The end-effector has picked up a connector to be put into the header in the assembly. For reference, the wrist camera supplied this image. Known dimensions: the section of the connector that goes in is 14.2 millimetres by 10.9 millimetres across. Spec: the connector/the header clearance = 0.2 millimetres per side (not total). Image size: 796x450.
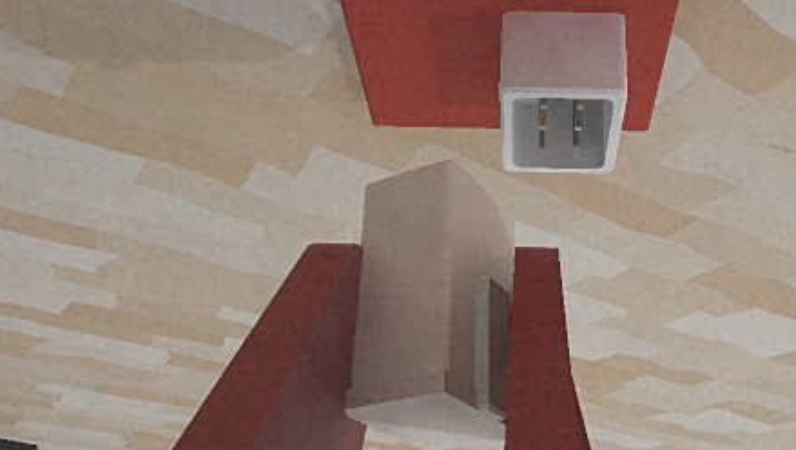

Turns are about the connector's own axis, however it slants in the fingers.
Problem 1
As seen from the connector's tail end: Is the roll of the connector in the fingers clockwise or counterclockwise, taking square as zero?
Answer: counterclockwise
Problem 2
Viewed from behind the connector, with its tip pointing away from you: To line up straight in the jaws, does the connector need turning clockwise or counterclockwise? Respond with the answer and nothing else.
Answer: clockwise
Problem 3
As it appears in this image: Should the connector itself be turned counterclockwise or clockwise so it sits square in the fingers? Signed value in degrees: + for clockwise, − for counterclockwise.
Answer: 27.2
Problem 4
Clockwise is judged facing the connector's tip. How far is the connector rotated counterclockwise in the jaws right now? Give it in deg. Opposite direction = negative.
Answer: -27.2
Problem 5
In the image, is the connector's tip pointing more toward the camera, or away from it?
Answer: away
